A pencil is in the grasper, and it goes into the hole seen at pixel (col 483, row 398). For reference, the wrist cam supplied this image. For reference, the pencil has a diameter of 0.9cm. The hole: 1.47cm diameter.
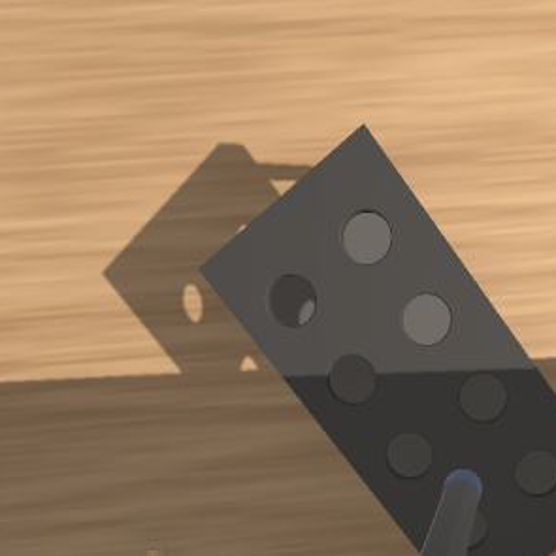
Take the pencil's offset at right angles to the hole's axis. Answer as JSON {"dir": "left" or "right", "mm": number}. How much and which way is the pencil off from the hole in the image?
{"dir": "left", "mm": 6}
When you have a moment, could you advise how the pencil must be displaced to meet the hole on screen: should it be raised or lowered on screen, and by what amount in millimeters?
Raised, 16 mm
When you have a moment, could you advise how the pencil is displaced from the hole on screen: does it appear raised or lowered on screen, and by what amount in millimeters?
Lowered, 16 mm
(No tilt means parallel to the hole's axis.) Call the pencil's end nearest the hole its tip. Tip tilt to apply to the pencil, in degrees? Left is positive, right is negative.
+4°
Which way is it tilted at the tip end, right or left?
right
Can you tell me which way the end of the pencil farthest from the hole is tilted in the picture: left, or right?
Left
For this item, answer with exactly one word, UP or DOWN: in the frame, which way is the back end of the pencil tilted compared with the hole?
DOWN
